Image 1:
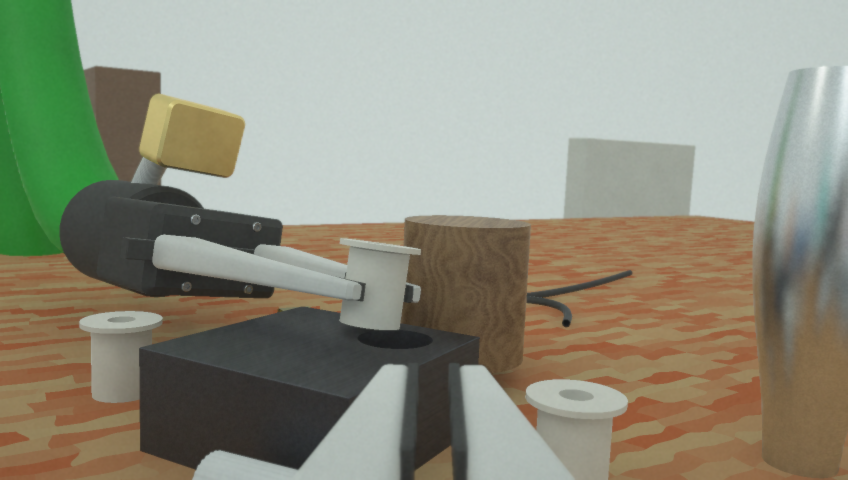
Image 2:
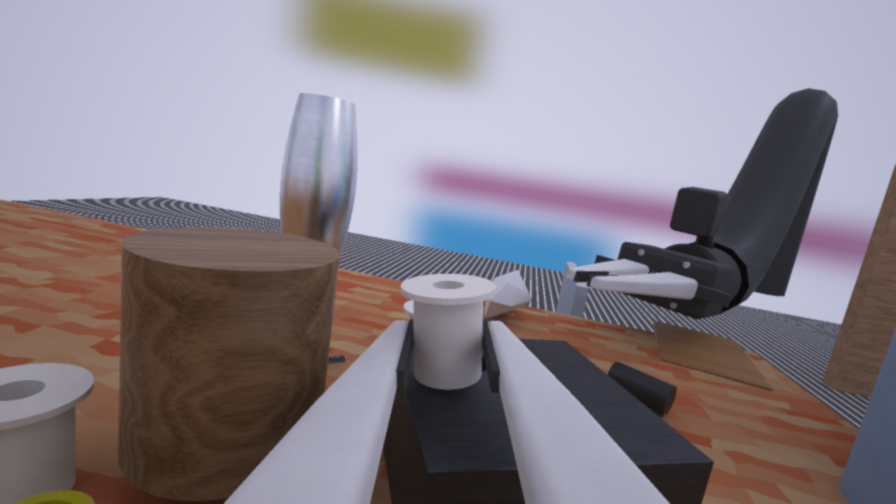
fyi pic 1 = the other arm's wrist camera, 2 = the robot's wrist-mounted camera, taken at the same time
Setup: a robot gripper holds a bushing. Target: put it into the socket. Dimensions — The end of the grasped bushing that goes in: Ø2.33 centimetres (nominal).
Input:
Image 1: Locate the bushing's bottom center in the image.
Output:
(369, 324)
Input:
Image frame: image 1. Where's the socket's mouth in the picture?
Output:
(395, 338)
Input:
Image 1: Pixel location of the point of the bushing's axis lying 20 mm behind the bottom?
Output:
(376, 273)
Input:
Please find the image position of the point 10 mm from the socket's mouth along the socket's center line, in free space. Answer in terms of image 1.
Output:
(396, 312)
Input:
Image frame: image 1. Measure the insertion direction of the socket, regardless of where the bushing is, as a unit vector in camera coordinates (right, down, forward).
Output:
[-0.04, 0.99, 0.13]
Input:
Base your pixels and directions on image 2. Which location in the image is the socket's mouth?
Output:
(453, 358)
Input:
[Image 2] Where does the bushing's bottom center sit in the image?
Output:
(447, 372)
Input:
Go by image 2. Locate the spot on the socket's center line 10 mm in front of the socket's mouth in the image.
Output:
(457, 333)
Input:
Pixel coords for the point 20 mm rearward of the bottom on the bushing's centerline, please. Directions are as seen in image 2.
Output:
(448, 317)
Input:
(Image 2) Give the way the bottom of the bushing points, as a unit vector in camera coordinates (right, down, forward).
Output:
[-0.01, 0.98, 0.18]
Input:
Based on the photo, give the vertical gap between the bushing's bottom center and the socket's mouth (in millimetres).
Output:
1.8
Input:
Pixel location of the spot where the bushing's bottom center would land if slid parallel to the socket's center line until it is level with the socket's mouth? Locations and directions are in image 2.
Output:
(446, 377)
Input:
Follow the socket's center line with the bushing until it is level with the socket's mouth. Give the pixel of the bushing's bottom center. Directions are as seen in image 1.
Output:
(369, 329)
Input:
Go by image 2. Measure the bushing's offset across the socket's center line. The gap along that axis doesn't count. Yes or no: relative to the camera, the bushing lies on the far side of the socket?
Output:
No
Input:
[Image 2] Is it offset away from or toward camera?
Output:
Toward
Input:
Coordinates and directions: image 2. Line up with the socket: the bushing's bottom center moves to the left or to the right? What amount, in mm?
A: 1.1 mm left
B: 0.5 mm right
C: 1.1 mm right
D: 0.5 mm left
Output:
C
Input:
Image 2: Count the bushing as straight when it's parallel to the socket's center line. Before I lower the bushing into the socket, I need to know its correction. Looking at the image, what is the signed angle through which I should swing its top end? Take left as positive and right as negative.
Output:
-8°
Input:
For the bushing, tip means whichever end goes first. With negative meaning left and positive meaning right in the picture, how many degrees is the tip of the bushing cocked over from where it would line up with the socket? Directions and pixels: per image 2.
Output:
8°
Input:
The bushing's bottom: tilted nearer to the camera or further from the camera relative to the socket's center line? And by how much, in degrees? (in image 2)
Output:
1° further
